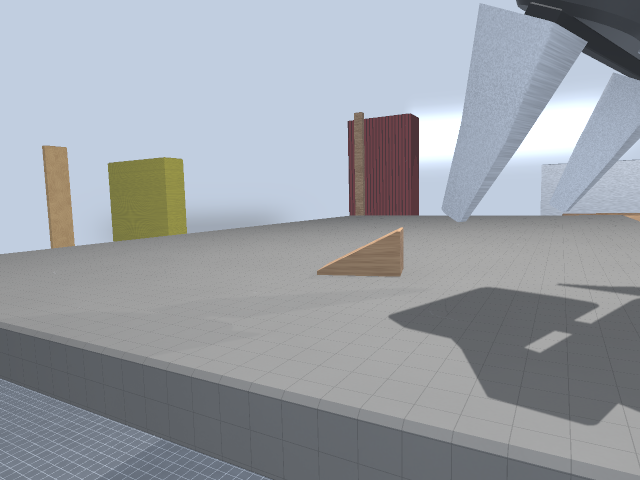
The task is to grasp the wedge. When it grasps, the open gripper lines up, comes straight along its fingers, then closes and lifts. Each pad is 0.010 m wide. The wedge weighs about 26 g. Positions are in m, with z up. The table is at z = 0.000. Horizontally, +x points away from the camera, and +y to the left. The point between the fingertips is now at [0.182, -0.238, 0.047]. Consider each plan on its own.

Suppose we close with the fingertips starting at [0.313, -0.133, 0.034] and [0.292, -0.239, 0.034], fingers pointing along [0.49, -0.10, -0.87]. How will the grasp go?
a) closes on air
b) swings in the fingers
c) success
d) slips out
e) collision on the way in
a

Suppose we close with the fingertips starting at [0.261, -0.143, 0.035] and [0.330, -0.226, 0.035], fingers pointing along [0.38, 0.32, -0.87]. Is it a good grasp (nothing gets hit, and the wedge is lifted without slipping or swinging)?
No.
